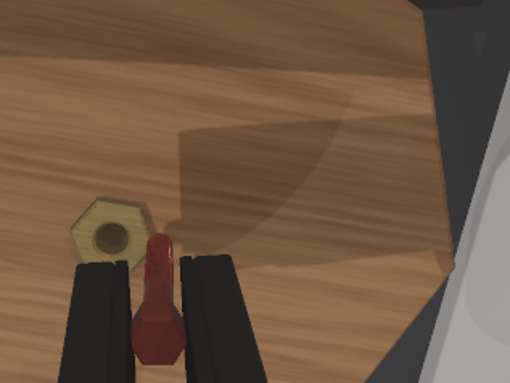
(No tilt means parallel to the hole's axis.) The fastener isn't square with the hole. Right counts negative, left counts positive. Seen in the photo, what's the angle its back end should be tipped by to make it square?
-3°
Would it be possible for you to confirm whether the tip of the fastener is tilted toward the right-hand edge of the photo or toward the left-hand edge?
It is tilted toward the right-hand edge.
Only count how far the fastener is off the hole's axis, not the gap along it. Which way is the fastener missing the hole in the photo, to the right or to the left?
It's missing it to the right.
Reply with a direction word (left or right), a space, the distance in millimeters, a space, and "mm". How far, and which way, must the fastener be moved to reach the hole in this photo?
left 7.2 mm
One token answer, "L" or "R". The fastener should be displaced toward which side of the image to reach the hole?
L
